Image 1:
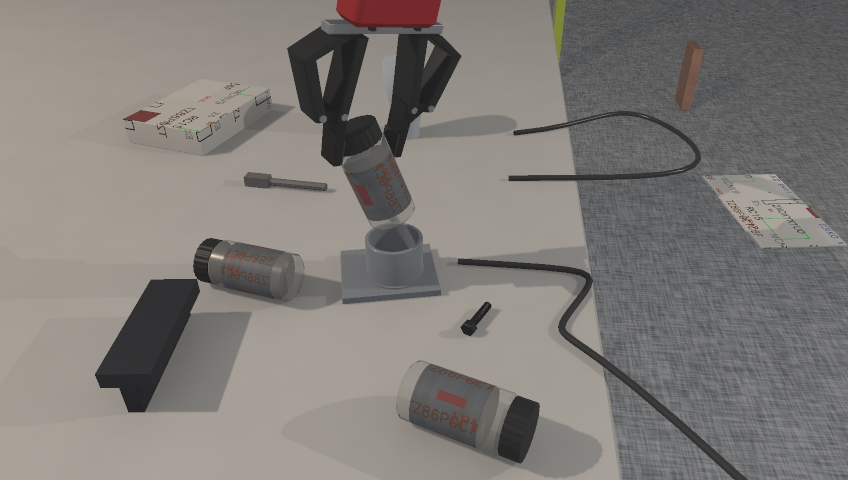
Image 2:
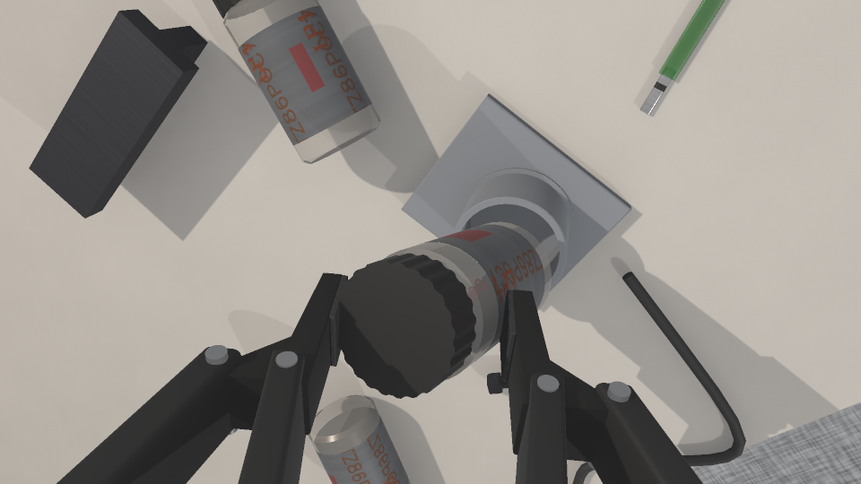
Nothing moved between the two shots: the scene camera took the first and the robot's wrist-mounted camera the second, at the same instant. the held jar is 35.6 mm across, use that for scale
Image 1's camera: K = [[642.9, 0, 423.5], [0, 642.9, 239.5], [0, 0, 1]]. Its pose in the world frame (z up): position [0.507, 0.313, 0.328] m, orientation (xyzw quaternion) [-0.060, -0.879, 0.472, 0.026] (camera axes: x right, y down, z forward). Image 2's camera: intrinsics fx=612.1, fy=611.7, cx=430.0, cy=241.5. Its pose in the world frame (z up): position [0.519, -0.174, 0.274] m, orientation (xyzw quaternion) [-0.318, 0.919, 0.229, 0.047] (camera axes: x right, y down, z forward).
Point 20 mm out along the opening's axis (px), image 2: (500, 275)
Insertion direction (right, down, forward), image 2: [0.23, -0.39, 0.89]
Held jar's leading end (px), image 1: (393, 216)
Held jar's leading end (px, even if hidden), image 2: (502, 272)
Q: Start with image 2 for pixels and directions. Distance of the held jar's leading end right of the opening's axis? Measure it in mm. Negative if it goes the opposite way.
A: 0
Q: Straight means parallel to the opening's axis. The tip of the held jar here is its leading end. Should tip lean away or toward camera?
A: toward
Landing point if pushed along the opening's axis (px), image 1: (394, 236)
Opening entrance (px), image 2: (507, 251)
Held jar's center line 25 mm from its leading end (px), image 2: (473, 287)
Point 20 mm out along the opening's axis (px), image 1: (392, 214)
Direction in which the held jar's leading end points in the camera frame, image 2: [0.46, -0.14, 0.87]
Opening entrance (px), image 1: (393, 237)
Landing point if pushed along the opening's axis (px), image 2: (509, 251)
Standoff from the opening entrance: 18 mm
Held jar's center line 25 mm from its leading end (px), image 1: (380, 188)
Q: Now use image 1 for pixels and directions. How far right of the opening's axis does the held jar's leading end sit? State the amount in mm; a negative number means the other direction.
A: 0
